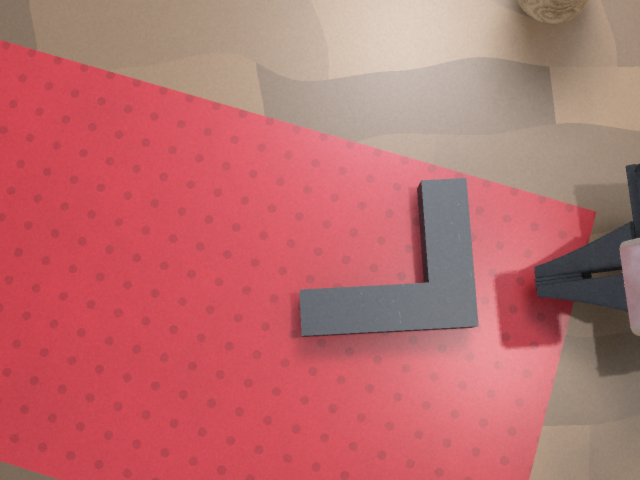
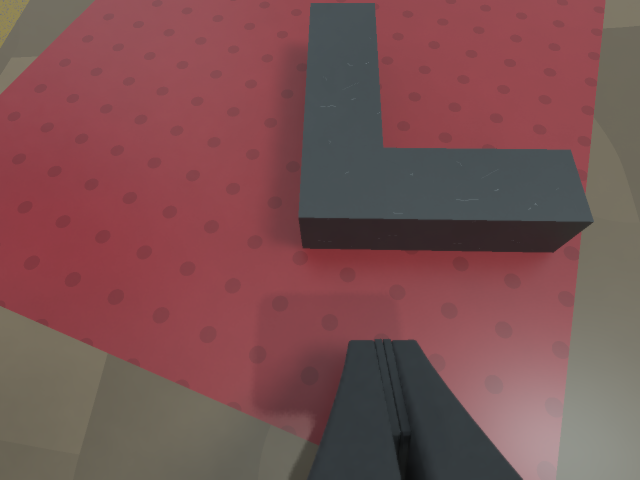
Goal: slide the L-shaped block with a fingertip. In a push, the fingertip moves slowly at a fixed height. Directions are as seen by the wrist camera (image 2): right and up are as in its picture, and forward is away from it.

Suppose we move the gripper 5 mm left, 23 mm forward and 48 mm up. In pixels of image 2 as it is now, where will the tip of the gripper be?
(354, 194)

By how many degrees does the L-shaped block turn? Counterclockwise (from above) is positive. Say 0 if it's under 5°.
-6

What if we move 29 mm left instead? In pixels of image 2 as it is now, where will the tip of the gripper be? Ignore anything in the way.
(272, 362)
